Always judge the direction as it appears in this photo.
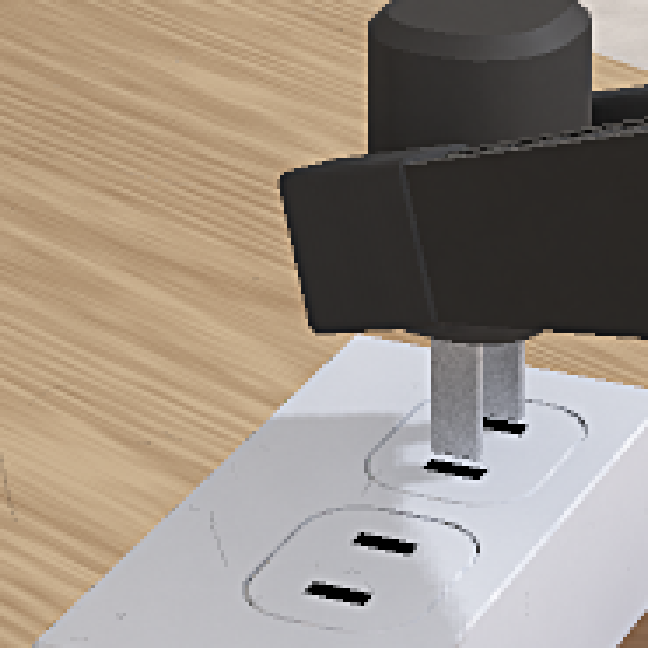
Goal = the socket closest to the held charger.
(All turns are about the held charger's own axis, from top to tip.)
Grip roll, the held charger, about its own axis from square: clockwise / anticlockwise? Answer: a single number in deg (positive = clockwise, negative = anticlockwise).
-28.3
